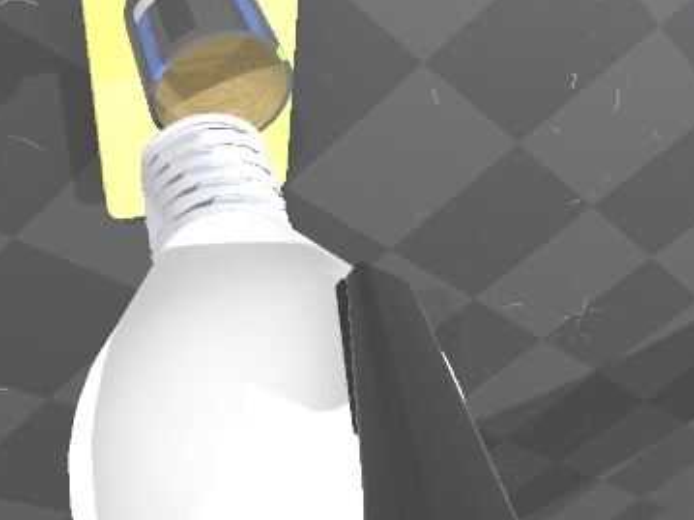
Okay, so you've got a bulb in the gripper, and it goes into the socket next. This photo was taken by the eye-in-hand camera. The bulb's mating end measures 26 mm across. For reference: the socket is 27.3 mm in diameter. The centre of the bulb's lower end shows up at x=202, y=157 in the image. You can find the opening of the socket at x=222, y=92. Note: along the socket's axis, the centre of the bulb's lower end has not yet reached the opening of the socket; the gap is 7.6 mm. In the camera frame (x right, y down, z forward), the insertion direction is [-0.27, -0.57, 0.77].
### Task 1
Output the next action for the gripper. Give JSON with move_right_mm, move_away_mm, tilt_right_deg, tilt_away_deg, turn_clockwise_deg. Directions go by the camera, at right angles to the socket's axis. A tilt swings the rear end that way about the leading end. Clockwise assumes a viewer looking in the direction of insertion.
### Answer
{"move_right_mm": 8.1, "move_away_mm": -7.5, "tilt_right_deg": 4, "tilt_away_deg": -2, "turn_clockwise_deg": 0}
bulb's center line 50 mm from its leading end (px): x=257, y=390
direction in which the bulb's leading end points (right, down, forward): [-0.21, -0.62, 0.75]
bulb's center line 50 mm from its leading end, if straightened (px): x=276, y=377
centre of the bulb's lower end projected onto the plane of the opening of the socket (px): x=194, y=132
